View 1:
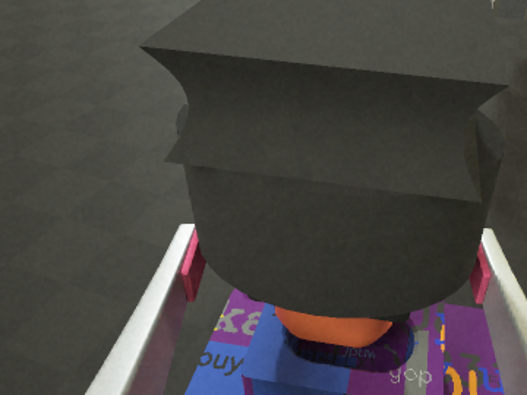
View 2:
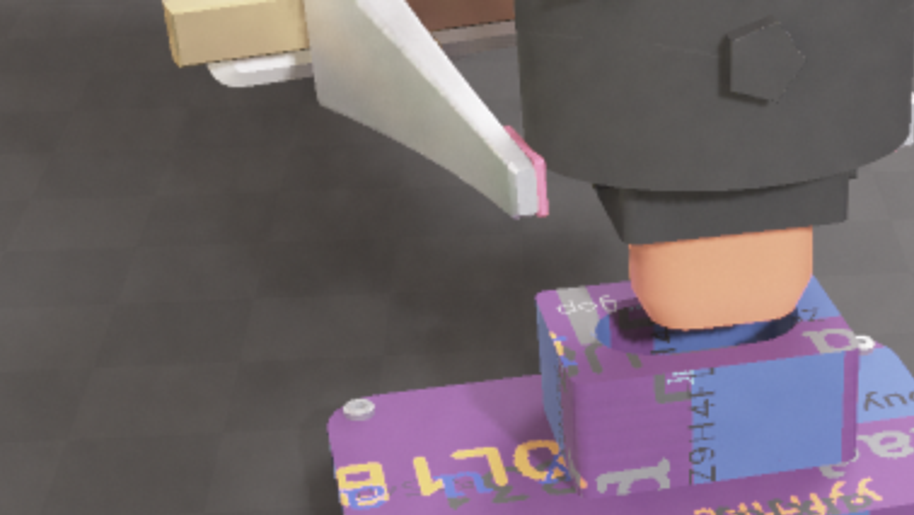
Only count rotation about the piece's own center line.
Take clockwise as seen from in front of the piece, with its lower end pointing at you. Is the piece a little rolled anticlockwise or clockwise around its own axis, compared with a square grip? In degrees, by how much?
10 deg anticlockwise

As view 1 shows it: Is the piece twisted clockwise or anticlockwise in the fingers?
clockwise
